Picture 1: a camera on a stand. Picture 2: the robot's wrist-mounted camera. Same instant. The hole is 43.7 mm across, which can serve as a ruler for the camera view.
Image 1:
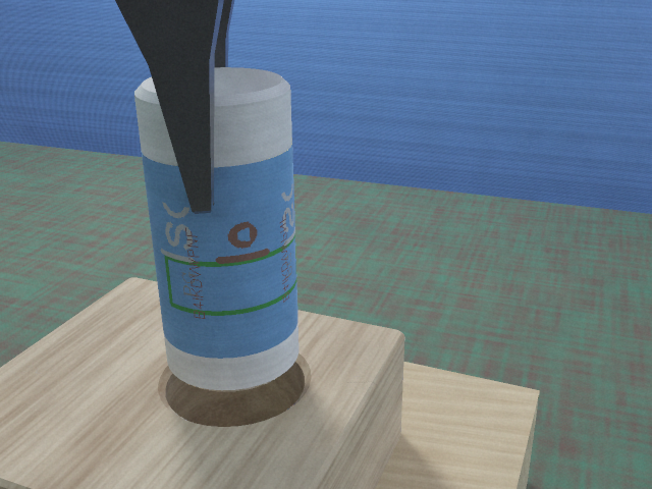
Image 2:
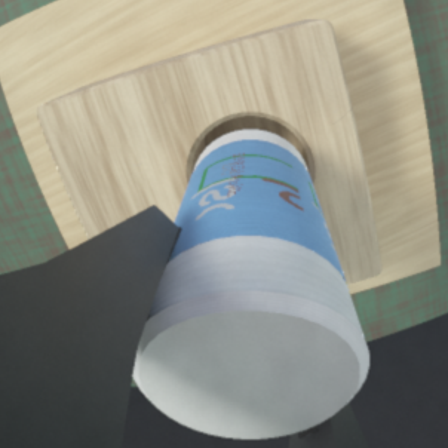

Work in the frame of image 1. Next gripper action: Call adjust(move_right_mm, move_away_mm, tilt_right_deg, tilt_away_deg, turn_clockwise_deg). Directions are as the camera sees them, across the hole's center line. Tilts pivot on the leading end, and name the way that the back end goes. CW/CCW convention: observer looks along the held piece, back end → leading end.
adjust(-0.1, 0.1, 0, 0, 0)
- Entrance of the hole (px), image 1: (235, 377)
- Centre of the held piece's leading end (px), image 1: (234, 356)
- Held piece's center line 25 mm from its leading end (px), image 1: (228, 285)
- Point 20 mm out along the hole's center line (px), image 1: (231, 322)
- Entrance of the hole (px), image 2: (250, 175)
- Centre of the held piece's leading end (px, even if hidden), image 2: (250, 183)
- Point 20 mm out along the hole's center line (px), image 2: (250, 198)
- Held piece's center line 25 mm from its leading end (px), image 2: (250, 218)
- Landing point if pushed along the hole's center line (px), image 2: (250, 175)
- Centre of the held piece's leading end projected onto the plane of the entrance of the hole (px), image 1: (235, 377)
